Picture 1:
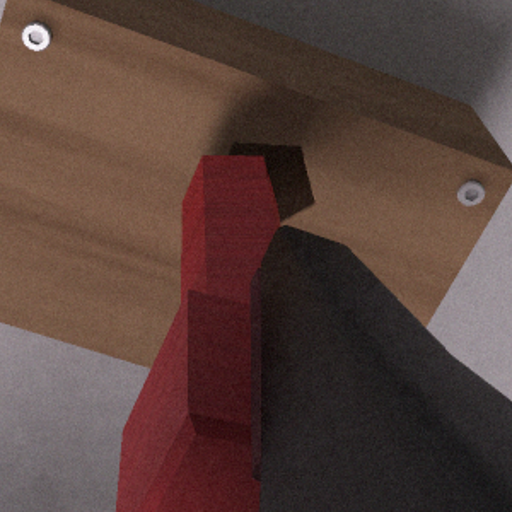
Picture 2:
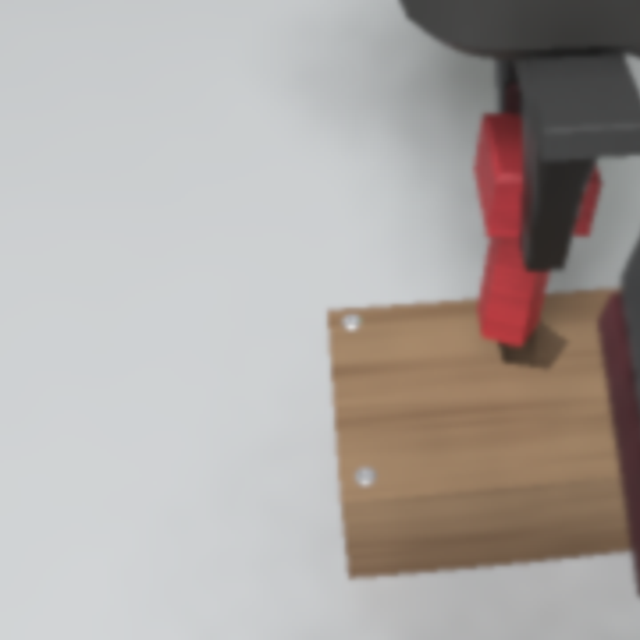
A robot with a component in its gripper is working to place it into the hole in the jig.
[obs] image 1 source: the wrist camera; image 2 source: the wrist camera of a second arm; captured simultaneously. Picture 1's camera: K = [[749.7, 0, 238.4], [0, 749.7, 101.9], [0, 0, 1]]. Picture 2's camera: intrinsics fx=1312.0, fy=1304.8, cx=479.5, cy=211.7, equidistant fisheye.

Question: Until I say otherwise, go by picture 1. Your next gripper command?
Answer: Tilt the component's back end 4 degrees left and 6 degrees to the near side, pivoting on its leading end. Shift the component 5.1 mm right and 2.8 mm to the far side. Then push it straight in.
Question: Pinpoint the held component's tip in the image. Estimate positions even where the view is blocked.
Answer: (230, 187)
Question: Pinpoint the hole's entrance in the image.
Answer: (263, 185)
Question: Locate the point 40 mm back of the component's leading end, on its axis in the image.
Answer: (251, 415)
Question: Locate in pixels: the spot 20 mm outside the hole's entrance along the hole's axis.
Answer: (266, 260)
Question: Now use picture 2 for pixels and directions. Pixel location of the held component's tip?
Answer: (505, 325)
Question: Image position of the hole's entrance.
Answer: (530, 343)
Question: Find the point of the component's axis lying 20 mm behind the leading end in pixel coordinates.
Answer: (518, 260)
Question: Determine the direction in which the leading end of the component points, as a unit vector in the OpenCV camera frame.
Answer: [-0.12, 0.75, 0.65]
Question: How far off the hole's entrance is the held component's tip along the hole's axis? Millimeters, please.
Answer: 5.5 mm
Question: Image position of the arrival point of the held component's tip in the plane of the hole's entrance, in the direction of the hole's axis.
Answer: (504, 343)
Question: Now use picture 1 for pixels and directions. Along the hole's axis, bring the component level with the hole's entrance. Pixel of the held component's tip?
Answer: (230, 169)
